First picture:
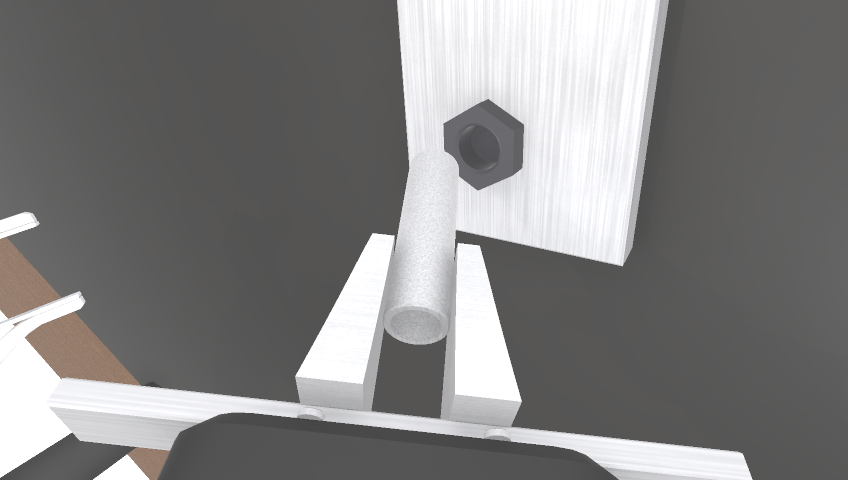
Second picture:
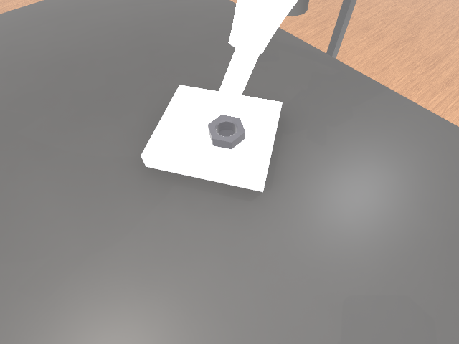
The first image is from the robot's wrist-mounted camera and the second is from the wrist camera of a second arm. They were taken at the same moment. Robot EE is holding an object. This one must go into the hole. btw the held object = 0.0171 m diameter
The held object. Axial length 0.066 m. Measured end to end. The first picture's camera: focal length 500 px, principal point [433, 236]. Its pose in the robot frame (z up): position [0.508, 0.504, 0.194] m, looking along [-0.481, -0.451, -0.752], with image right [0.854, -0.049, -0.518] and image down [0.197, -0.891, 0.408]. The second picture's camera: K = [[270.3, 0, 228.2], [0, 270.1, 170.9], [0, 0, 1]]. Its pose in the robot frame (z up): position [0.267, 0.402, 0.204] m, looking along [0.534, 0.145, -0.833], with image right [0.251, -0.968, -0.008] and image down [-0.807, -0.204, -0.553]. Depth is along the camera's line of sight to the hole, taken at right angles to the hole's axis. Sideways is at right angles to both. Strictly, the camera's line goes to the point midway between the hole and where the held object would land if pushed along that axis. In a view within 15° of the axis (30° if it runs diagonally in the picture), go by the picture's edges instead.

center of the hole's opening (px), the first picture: [477, 149]
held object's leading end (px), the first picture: [434, 170]
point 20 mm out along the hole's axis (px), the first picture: [451, 164]
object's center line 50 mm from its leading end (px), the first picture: [421, 279]
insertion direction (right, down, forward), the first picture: [0.52, -0.41, 0.75]
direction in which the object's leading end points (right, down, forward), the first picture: [0.07, -0.69, 0.72]
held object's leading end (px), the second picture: [224, 106]
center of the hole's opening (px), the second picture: [226, 127]
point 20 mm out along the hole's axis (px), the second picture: [226, 111]
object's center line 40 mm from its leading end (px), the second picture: [245, 56]
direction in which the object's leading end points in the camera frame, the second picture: [-0.38, 0.76, 0.53]
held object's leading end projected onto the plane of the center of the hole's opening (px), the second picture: [225, 130]
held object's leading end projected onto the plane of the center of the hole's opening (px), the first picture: [471, 147]

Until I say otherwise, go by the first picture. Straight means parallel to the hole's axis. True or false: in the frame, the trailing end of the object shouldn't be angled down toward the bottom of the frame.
True

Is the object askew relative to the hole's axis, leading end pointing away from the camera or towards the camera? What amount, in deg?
away, 12.6 deg

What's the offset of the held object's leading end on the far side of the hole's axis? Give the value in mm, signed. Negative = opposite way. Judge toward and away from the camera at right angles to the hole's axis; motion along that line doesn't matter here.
2

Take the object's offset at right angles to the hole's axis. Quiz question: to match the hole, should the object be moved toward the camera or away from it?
Toward it

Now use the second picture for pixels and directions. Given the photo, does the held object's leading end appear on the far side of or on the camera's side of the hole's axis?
camera's side

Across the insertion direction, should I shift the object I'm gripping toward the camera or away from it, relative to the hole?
I should shift it away from the camera.
